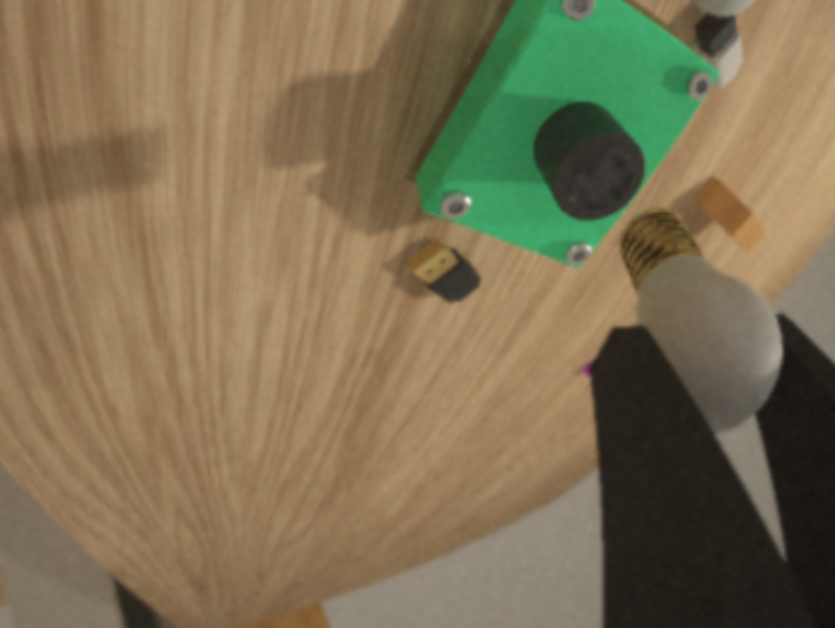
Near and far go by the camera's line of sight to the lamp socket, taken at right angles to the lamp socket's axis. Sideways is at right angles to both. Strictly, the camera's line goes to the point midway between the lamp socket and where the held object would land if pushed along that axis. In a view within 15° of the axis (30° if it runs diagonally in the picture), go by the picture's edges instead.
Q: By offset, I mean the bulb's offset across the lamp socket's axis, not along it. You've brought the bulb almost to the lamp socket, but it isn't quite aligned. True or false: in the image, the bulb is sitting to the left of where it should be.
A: False
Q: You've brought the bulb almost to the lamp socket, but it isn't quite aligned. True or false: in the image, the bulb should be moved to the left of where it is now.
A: True
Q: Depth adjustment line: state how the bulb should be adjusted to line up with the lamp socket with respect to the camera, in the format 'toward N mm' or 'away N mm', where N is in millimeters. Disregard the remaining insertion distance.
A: toward 5.3 mm
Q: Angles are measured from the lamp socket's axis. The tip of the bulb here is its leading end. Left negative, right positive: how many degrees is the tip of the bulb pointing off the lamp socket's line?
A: 5°
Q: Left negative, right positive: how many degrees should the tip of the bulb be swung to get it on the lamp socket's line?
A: -5°
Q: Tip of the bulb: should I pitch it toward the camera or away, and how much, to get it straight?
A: Toward, 6°
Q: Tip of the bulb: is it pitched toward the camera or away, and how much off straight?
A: Away, 6°
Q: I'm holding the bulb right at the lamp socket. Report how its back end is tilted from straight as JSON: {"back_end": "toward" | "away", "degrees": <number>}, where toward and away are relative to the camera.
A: {"back_end": "toward", "degrees": 6}
